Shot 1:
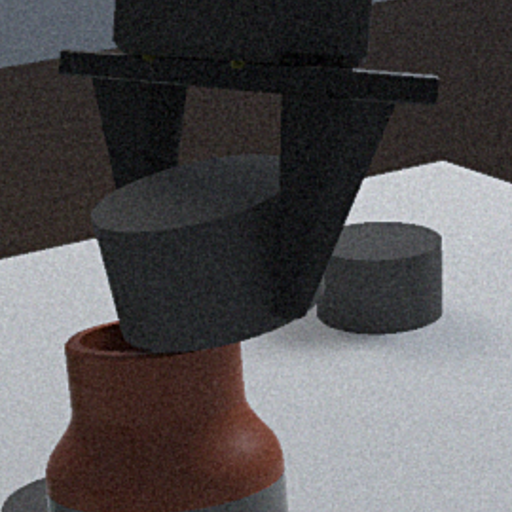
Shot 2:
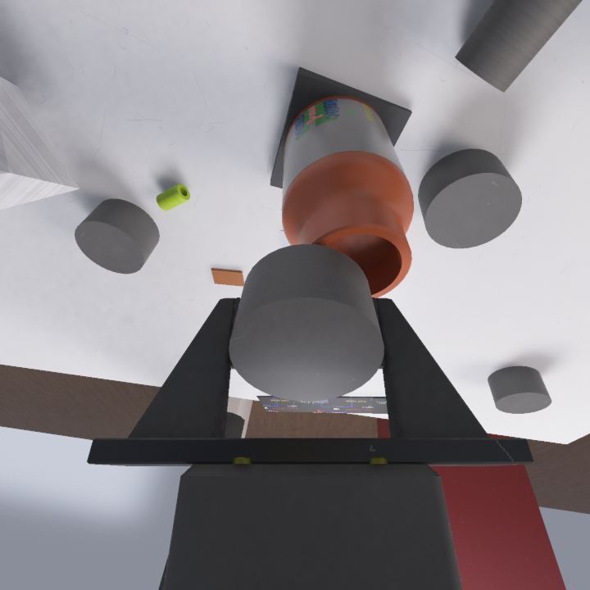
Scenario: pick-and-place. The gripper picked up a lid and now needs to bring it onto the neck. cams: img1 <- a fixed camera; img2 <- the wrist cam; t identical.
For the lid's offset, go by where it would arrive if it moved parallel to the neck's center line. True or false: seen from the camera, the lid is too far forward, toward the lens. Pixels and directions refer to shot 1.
True
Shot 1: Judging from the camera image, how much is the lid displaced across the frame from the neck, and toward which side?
16 mm toward the right
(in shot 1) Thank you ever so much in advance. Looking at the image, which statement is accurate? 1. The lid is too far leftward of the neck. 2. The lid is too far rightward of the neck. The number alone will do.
2
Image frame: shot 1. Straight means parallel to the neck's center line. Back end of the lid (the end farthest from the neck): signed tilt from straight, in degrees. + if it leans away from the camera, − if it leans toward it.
-7°
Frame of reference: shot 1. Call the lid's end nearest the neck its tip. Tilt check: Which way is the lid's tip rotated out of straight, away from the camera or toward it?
The tip is rotated 7° away from the camera.
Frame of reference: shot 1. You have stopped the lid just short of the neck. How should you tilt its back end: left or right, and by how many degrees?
Right, 8°
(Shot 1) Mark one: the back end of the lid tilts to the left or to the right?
left
